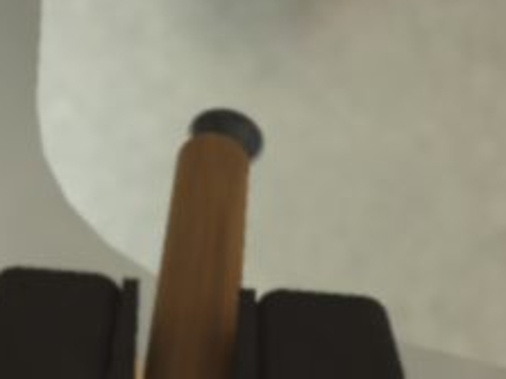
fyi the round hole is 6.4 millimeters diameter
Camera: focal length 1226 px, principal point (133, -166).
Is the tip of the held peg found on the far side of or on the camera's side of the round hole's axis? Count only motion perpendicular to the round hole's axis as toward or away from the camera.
Camera's side

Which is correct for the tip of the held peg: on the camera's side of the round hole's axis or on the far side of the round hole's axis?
Camera's side

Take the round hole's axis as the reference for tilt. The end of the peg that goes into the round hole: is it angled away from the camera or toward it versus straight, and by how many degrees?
Away from the camera, 7°

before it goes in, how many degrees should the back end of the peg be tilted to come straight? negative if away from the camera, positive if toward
-7°

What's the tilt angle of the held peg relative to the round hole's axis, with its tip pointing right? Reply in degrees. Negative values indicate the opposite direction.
-5

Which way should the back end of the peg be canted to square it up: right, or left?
It should be canted left.

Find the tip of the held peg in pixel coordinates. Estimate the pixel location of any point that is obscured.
(213, 159)

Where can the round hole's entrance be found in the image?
(226, 139)

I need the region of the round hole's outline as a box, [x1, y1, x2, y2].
[191, 110, 261, 167]

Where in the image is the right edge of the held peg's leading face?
(241, 166)

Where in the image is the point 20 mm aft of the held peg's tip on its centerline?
(194, 334)

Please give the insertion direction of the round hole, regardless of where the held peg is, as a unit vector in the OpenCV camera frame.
[0.23, -0.44, 0.87]

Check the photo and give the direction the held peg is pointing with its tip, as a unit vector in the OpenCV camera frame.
[0.13, -0.35, 0.93]

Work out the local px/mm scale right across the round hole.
11.2

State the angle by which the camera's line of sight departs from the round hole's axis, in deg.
41 degrees

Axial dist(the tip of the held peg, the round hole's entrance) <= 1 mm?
No

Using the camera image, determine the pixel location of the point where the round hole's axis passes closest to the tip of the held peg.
(211, 196)

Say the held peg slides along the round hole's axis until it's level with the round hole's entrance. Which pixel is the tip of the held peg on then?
(227, 103)

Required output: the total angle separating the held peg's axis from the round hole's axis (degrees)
8 degrees
